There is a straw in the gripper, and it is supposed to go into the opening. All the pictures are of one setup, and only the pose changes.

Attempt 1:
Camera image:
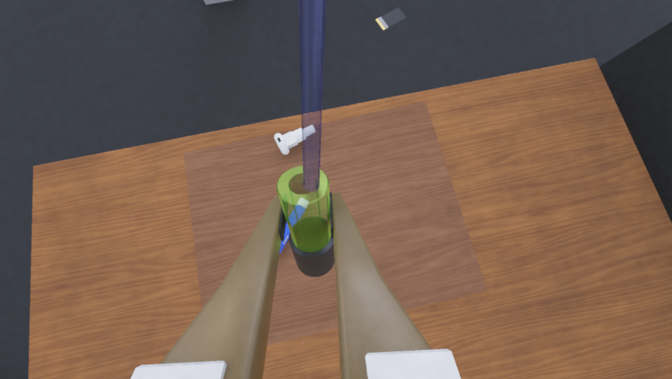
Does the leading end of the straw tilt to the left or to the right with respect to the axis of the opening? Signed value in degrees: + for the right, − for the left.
-6.3
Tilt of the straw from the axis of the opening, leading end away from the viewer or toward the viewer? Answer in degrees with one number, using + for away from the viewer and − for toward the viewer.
-8.6
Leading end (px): [311, 186]
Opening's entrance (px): [302, 183]
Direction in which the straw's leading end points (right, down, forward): [-0.07, 0.76, 0.65]

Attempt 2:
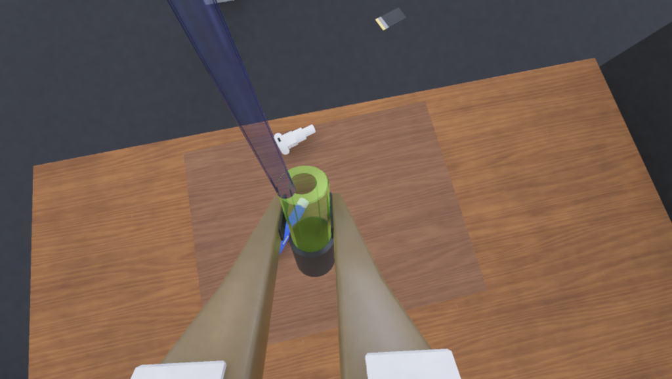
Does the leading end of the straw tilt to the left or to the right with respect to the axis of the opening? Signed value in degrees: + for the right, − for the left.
5.9
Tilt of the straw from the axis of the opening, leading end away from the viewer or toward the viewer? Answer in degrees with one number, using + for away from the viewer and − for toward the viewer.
7.1
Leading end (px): [286, 190]
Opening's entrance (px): [302, 183]
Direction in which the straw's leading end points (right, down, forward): [0.08, 0.52, 0.85]

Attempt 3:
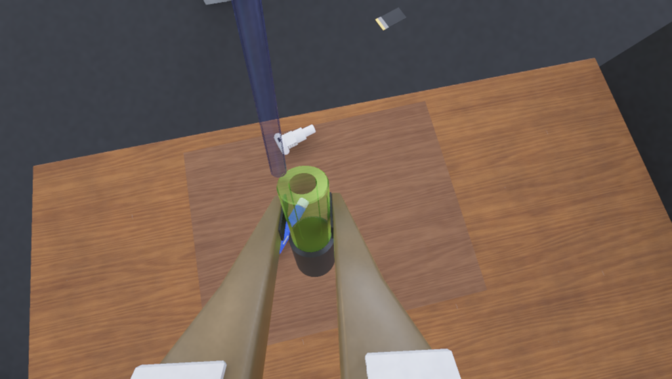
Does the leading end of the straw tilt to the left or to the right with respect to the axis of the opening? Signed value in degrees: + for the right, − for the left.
-3.4
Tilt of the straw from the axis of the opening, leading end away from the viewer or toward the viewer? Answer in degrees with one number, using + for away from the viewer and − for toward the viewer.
1.0
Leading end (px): [278, 171]
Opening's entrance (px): [302, 183]
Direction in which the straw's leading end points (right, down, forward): [-0.05, 0.64, 0.77]

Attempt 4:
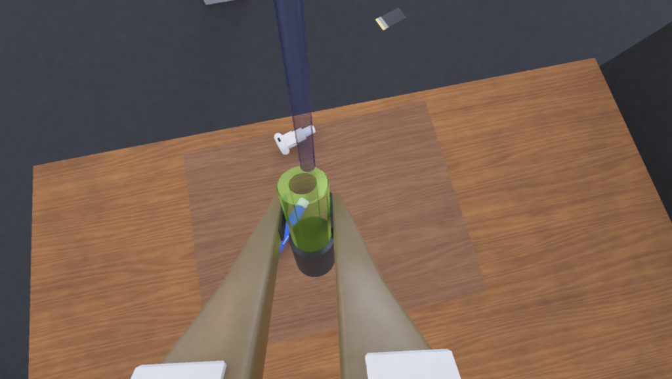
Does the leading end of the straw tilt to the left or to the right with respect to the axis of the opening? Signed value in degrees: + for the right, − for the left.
-0.6
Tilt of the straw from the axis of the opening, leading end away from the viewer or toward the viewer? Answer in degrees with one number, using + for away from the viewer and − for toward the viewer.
5.7
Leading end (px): [307, 165]
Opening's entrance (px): [302, 183]
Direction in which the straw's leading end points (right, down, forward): [-0.02, 0.56, 0.83]

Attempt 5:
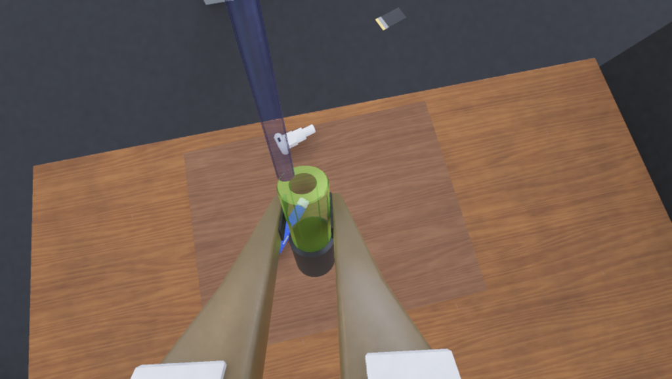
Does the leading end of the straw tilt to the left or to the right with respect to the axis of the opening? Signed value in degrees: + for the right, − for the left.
0.0
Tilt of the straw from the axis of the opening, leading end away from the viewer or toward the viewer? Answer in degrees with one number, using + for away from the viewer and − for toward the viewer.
0.0
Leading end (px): [285, 175]
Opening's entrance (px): [302, 183]
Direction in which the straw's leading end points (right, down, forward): [0.01, 0.64, 0.77]

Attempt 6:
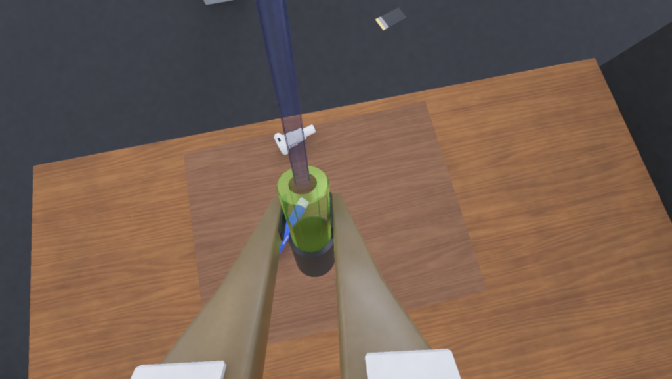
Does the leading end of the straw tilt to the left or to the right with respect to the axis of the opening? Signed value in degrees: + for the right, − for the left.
0.0
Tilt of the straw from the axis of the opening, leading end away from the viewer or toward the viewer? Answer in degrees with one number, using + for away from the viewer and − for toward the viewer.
0.0
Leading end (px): [302, 182]
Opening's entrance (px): [302, 183]
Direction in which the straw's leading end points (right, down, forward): [0.01, 0.64, 0.77]

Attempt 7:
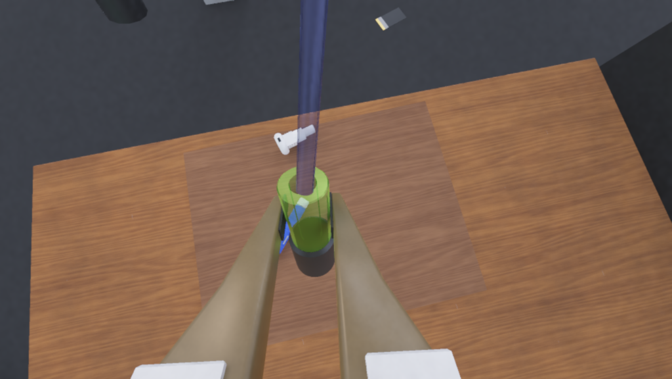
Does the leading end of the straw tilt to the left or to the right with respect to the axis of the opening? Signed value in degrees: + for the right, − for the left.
-10.4
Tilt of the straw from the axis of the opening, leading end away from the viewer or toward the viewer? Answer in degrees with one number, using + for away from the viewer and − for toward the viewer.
-14.5
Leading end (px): [304, 190]
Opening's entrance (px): [302, 183]
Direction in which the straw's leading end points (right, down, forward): [-0.11, 0.82, 0.56]
